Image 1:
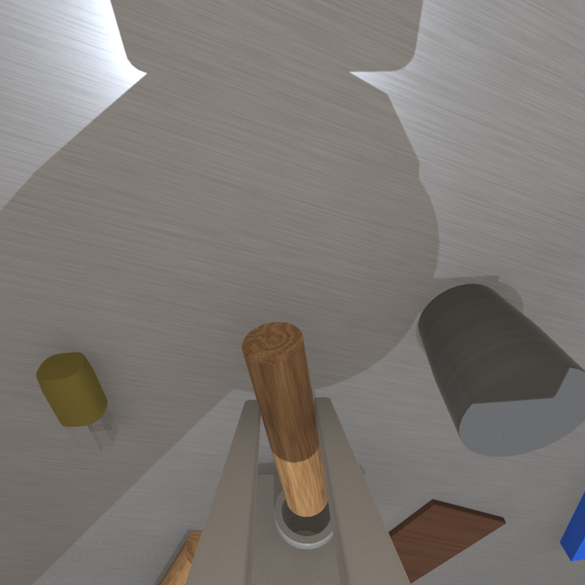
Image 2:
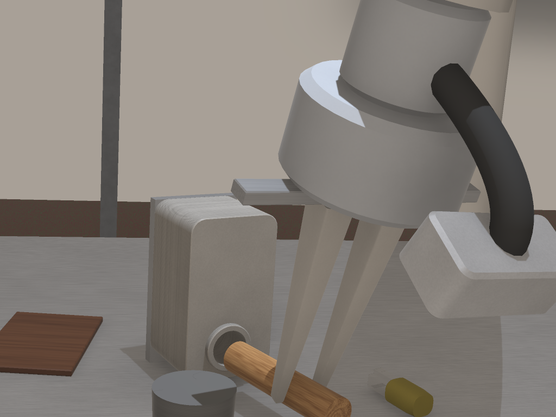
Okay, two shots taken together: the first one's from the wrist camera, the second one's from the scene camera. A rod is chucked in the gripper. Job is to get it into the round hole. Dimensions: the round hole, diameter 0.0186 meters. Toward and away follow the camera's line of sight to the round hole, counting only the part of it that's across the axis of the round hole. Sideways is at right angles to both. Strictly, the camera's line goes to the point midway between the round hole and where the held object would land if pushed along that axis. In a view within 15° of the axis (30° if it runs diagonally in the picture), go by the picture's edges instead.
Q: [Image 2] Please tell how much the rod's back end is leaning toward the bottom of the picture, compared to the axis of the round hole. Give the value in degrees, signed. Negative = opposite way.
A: -5
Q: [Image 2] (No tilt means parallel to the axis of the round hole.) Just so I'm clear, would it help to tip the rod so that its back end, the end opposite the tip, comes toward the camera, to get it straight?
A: Yes
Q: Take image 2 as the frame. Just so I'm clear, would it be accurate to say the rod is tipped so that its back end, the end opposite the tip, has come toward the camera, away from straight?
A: No
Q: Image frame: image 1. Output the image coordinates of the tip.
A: (307, 494)
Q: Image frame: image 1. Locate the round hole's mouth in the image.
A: (306, 509)
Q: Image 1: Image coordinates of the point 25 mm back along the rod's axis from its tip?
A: (298, 454)
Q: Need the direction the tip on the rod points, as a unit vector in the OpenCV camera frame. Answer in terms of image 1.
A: [0.14, 0.81, 0.57]
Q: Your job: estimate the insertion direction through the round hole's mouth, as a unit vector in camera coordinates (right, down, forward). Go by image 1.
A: [0.01, 0.82, 0.57]
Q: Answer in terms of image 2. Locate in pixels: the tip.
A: (236, 356)
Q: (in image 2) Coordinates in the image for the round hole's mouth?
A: (229, 348)
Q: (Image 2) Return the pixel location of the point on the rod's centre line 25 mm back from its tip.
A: (267, 374)
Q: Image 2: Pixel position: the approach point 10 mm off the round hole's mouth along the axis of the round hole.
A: (239, 355)
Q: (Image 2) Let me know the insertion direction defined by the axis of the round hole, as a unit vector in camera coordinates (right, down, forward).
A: [-0.51, -0.21, 0.83]
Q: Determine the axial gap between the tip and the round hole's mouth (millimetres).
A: 8.0
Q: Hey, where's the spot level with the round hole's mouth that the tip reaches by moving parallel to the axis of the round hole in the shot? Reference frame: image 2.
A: (229, 351)
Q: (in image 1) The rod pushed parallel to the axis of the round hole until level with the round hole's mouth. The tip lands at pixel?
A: (306, 505)
